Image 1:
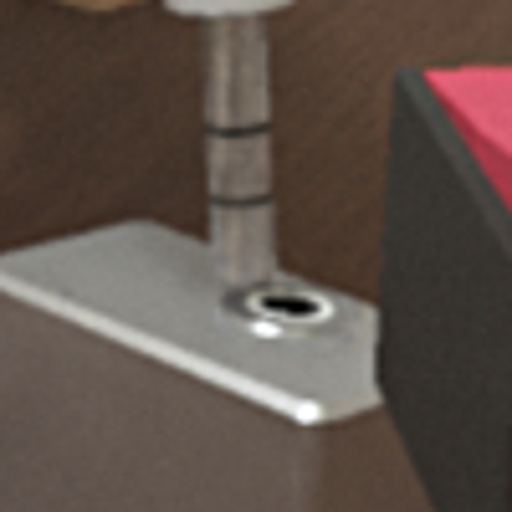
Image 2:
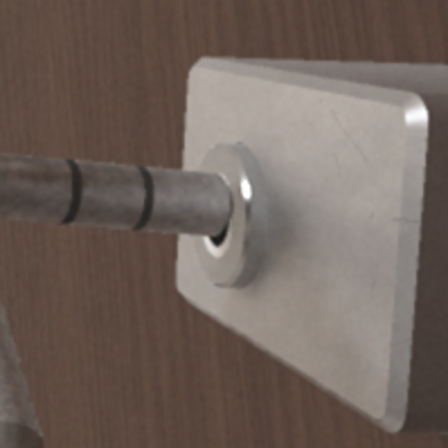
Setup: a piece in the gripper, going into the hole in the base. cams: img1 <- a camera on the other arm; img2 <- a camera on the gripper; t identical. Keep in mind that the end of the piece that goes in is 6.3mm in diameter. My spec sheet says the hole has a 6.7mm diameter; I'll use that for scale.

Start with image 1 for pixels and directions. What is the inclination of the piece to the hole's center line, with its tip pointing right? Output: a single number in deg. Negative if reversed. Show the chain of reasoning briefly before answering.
Tip at (245, 282)
20 mm back along its center line: (236, 95)
If it were straight, that would be at (263, 97)
The difference has a component of 27.9 px left
At about 9.93 px/mm, that's 27.9 / 9.93 = 2.8 mm
Its tail end leans asin(2.8 / 20) = 8° that way, so its tip points right
So: 8
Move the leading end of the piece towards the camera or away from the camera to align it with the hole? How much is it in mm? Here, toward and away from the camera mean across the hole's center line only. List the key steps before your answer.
Image 1: tip at (245, 282), hole at (289, 305)
Image 2: tip at (222, 205), hole at (217, 215)
Let g be the gap along the axis, d the offset away from image 1's camera, and s the offset to the right in image 1
s ≈ -4.8 mm
In image 1 it looks 2.0 mm out along the axis: 0.94 g + 0.35 d = 2.0
In image 2 it looks -1.0 mm across the axis (down is positive): 0.87 d + 0.5 s = -1.0
Solving: g = 1.5 mm, d = 1.6 mm
So: towards, 1.6 mm
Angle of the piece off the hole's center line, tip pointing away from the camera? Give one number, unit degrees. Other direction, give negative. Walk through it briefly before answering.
Tip at (245, 282)
20 mm back along its center line: (236, 95)
If it were straight, that would be at (263, 97)
The difference has a component of 0.6 px away from the camera
At about 2.65 px/mm, that's 0.6 / 2.65 = 0.2 mm
Its tail end leans asin(0.2 / 20) = 1° that way, so its tip points towards the camera
So: -1
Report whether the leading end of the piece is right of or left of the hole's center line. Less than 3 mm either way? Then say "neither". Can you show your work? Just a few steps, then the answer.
Tip at (245, 282), hole at (289, 305)
Gap along the axis ≈ 1.5 mm
Pushed straight in, it lands at (244, 295)
Its miss has a component of 46.3 px left
Scale that way ≈ 9.72 px/mm
Offset = 46.3 / 9.72 = 4.8 mm
So: left
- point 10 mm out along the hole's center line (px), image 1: (299, 214)
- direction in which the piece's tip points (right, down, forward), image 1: [0.09, 0.95, 0.30]
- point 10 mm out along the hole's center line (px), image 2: (123, 212)
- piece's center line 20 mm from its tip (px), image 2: (35, 188)
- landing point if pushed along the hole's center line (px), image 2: (236, 206)
